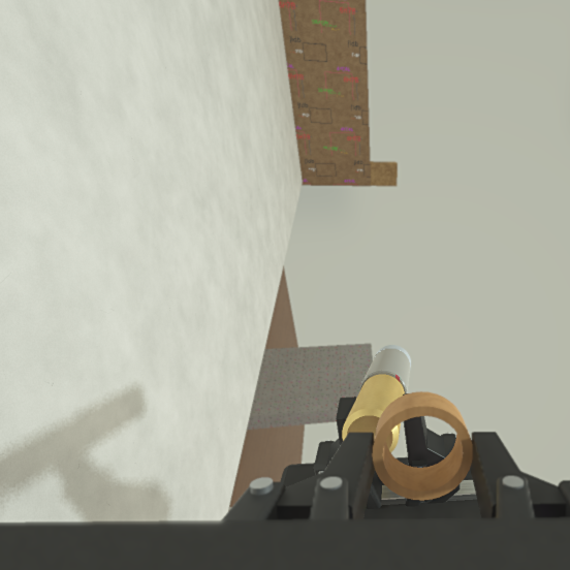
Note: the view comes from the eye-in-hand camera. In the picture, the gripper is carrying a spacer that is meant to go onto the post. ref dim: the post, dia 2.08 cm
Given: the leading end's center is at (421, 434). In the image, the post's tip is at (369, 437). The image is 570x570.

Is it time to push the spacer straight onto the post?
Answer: No. Tilt the spacer's rear end 2.2° left, pivoting on its leading end. Shift the spacer 17.3 mm left and 9.4 mm farther from the camera. Then push it straight on.
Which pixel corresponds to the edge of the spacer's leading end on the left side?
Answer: (376, 428)
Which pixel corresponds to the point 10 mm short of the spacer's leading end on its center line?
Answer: (422, 447)
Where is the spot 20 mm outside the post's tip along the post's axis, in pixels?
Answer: (361, 464)
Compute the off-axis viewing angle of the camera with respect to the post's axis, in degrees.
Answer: 25.5°
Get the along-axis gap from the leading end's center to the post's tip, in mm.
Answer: 12.1 mm
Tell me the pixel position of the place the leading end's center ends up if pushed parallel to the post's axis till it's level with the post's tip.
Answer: (421, 420)
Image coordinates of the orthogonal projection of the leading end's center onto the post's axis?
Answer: (365, 452)
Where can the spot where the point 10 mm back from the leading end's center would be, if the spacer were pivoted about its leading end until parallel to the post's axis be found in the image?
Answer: (421, 448)
